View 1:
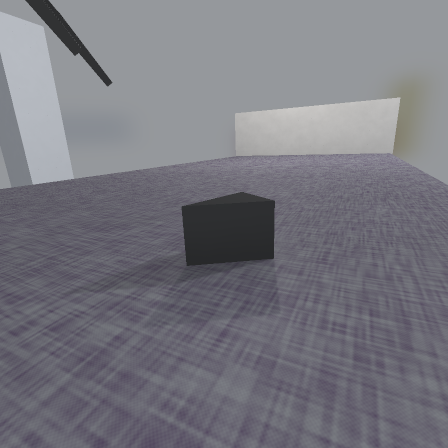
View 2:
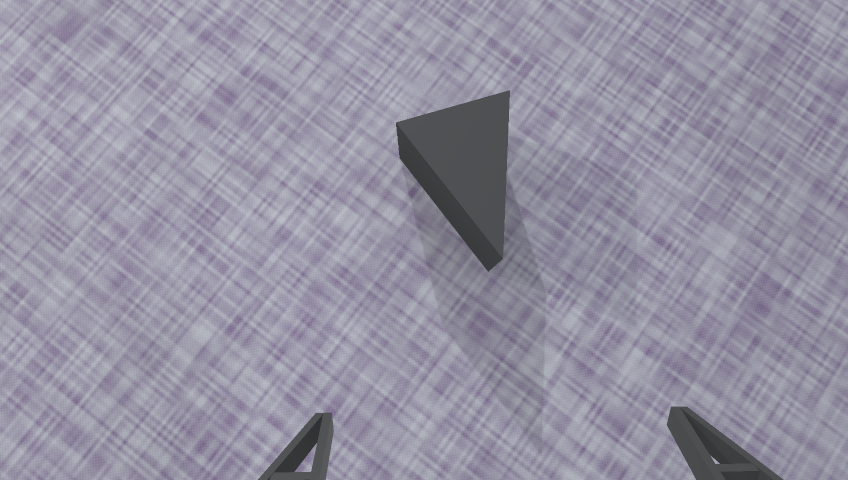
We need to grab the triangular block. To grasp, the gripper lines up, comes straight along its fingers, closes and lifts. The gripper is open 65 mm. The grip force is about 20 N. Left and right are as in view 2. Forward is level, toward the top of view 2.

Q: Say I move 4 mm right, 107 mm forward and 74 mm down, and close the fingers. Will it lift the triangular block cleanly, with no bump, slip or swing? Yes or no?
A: No
